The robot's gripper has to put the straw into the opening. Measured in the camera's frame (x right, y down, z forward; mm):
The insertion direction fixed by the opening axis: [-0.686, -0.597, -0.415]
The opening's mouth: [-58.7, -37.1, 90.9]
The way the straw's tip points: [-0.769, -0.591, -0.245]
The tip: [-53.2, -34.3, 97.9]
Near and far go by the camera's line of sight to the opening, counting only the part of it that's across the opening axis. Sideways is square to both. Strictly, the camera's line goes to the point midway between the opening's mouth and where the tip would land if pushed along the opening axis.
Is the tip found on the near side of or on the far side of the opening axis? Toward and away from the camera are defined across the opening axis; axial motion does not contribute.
Far side

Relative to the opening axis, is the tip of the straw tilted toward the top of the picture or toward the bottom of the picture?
Down

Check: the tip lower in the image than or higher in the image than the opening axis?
Higher

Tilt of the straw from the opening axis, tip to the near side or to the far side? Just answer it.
Far side
